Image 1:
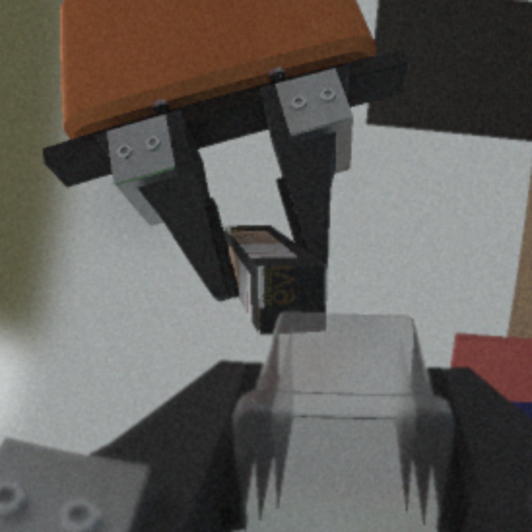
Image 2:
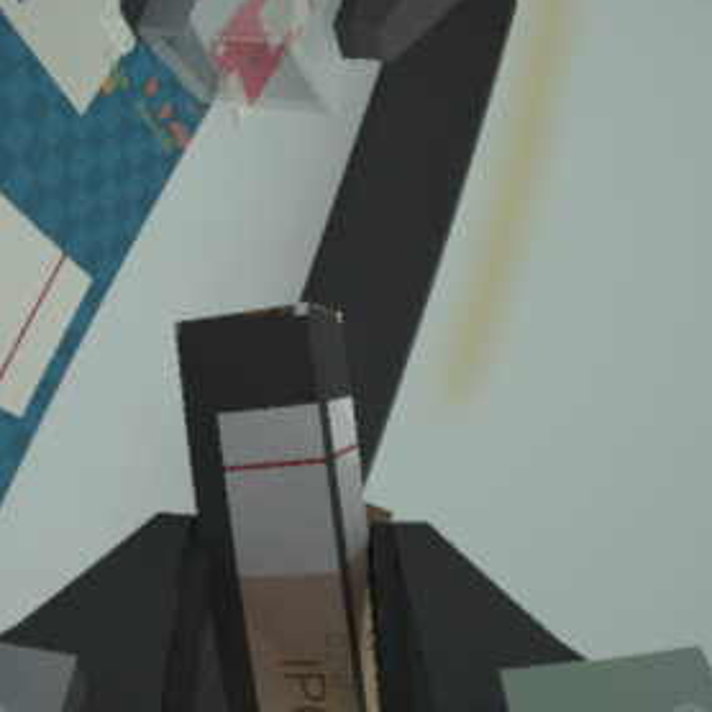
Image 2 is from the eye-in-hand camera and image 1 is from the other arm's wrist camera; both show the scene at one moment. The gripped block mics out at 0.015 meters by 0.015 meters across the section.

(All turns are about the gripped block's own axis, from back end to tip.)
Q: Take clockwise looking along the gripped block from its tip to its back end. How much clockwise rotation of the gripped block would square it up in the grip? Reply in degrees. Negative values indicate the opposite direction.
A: -17
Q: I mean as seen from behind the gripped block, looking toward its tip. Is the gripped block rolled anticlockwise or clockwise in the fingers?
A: anticlockwise
